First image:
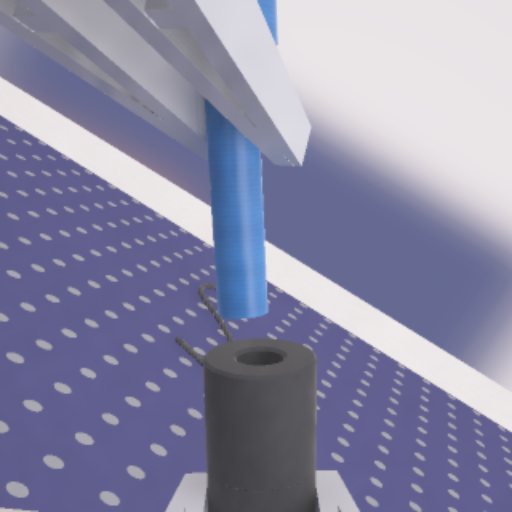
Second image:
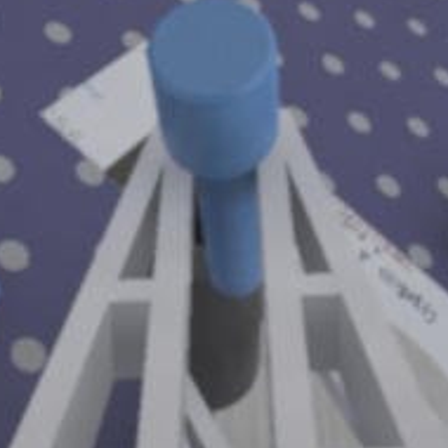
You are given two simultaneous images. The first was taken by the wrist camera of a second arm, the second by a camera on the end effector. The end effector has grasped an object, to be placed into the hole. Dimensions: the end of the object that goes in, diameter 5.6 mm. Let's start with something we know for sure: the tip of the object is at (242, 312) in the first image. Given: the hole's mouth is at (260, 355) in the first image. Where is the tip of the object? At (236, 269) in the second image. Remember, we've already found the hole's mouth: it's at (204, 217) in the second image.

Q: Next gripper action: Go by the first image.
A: Tilt the object's rear end 2 degrees to the right and 3 degrees toward the viewer, pivoting on its leading end. Shift the object 2.0 mm to the right and 10.7 mm away from the viewer. Then slide it straight in.
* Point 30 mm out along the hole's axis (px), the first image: (257, 115)
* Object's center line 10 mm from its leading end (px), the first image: (238, 223)
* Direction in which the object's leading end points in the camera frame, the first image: [0.03, 0.97, 0.25]
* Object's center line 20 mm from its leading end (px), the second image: (225, 172)
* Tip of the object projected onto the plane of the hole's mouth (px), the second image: (236, 305)
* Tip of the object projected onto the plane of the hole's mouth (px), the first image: (244, 388)
